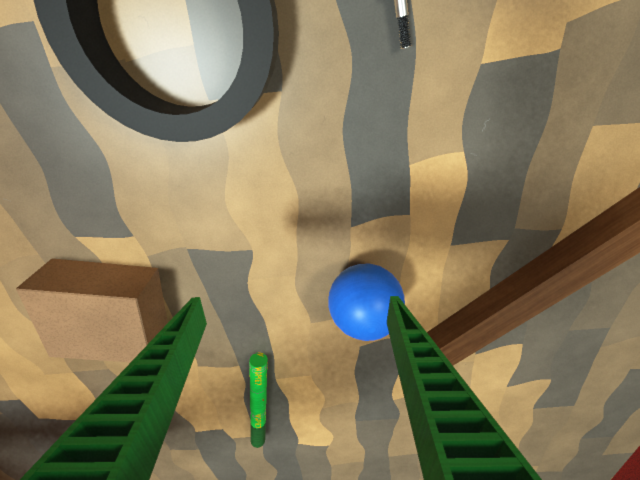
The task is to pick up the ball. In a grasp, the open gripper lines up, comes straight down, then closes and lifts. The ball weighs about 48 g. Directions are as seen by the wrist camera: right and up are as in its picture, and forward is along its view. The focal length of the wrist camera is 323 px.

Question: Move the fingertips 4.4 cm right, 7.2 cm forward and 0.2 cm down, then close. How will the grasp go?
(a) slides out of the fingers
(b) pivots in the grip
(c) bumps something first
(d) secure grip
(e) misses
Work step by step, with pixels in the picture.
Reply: Open fingertips: (305, 290) and (430, 289)
Their height above the table: 2.8 cm
Way in: clear.
The fingers overlap it by 2.6 cm from their tips.
Width at the pads: 5.2 cm
Once gripped, the pads press on it about 10° from head-on.
Weight: about 48 g
Center of mass: (365, 301), 1.2 cm horizontally from the middle of where it's gripped
The pads can hold that.
Answer: d
